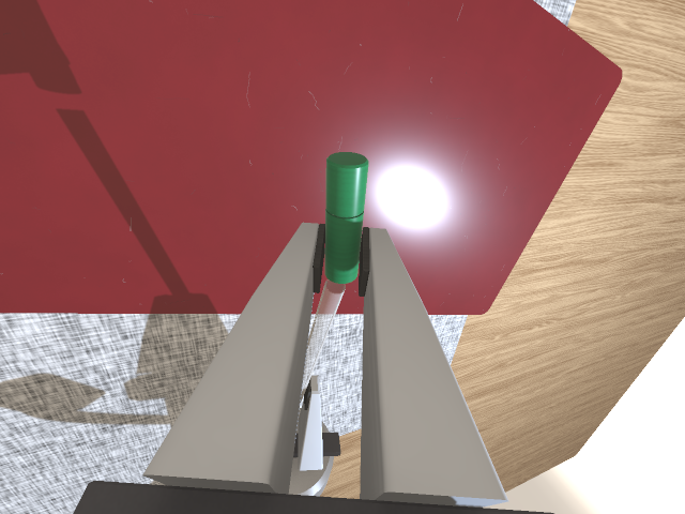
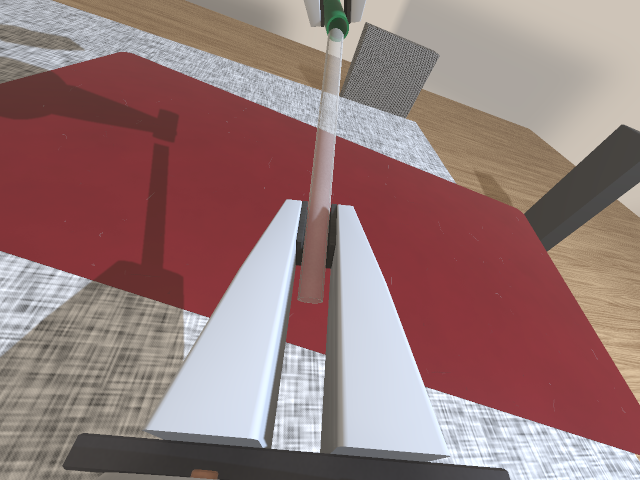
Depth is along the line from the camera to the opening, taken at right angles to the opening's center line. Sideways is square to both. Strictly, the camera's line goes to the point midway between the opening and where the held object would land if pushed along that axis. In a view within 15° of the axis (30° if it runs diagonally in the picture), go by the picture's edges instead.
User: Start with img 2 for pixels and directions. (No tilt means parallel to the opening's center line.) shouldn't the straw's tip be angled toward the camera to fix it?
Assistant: no
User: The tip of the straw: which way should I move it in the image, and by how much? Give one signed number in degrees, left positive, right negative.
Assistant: 13°
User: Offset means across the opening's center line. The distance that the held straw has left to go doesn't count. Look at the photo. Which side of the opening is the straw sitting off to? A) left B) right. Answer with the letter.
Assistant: A
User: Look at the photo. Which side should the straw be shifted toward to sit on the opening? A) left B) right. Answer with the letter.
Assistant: B
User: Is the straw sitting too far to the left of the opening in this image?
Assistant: Yes
